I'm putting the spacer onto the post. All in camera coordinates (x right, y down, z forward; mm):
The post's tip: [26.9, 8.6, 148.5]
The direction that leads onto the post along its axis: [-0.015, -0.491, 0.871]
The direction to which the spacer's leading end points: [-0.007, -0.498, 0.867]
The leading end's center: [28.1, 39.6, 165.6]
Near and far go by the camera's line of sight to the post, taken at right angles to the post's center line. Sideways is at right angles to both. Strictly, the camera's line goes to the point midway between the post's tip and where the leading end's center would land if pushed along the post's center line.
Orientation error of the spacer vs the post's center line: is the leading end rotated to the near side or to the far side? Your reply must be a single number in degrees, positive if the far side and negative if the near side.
0

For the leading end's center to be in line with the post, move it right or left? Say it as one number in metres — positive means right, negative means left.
0.0089

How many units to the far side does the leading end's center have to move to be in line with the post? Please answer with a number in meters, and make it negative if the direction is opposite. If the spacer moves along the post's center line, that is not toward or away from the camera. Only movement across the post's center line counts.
-0.0343

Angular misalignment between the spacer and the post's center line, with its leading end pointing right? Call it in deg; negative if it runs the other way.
1
